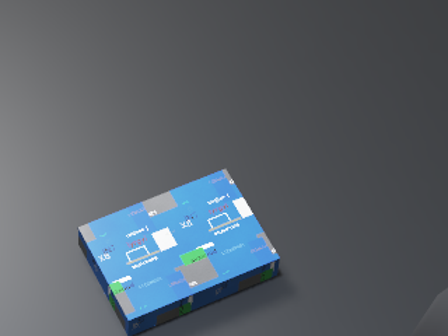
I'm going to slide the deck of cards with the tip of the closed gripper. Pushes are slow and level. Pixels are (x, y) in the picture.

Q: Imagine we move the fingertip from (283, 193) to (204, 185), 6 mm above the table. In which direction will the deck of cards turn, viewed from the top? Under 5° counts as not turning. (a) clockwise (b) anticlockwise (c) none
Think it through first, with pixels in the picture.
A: In the picture, it goes mostly left.
The center of mass is at (177, 251).
The push's line passes above the center of mass.
Pushing left, above the center of mass, turns it counterclockwise.
Answer: b
